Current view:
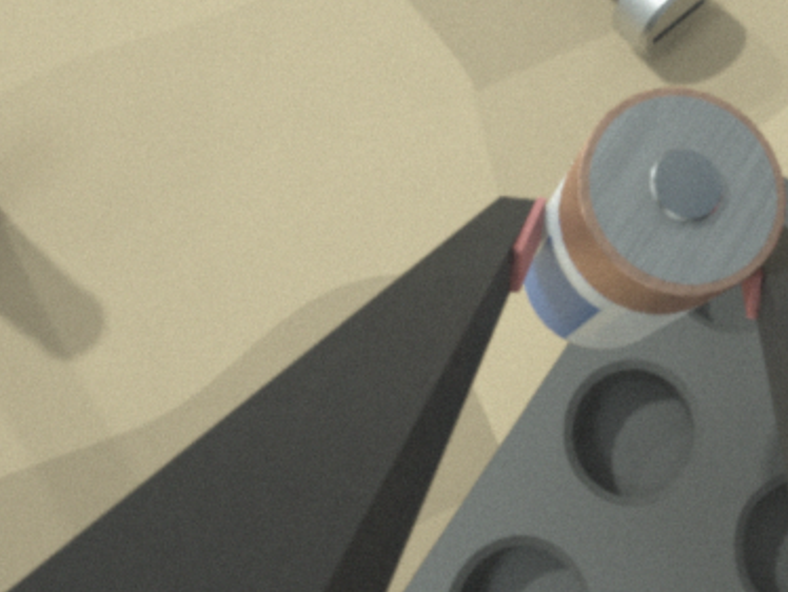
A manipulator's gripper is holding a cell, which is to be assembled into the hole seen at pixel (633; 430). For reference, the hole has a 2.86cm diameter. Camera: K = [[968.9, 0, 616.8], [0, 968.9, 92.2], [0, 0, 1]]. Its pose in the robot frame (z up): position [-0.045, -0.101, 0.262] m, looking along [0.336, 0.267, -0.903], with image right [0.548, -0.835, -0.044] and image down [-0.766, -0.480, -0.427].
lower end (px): [599, 270]
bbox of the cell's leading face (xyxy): [522, 194, 674, 349]
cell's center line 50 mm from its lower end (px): [684, 186]
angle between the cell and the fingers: 35 degrees
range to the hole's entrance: 23.8 cm

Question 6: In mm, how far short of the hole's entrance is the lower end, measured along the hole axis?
Can't tell exactly from nearly end-on: about 66 to 91 mm. A side view would help.
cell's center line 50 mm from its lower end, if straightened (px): [574, 160]
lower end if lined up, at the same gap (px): [618, 375]
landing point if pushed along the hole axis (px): [619, 355]

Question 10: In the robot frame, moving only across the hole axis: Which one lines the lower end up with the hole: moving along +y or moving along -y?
-y

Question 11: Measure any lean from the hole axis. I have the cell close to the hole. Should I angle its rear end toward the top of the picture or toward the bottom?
Top

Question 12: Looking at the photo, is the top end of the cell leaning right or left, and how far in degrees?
Right, 15°

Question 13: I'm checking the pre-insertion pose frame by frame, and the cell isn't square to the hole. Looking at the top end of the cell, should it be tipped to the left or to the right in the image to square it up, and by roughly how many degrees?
To the left, about 15°

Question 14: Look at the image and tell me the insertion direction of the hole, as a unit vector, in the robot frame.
[0.00, 0.00, -1.00]

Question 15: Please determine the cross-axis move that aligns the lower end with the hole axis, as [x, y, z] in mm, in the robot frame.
[-12.6, -12.0, 0.0]

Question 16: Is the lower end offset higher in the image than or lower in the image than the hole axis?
higher

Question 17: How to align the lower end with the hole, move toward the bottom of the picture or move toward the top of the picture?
down
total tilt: 16 degrees
